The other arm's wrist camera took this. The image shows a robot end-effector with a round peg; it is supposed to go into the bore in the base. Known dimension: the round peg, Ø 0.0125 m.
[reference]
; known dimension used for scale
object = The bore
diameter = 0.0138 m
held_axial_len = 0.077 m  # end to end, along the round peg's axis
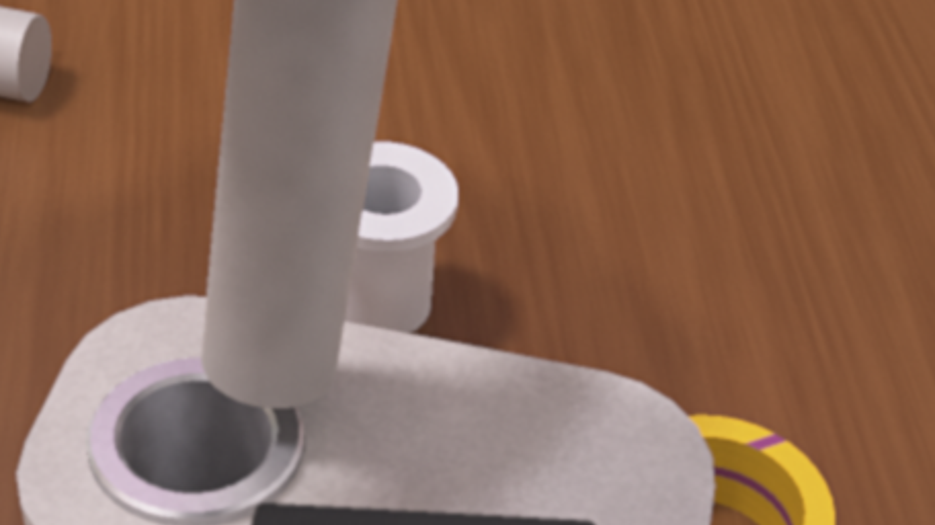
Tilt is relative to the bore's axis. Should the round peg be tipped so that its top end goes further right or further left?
left
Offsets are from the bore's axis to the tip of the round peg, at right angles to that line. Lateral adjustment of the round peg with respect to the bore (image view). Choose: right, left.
Left
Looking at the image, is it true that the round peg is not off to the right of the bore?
No
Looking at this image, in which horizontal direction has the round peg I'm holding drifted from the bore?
To the right.
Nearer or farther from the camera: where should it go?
nearer
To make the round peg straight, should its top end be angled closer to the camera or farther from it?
It should be angled closer to the camera.
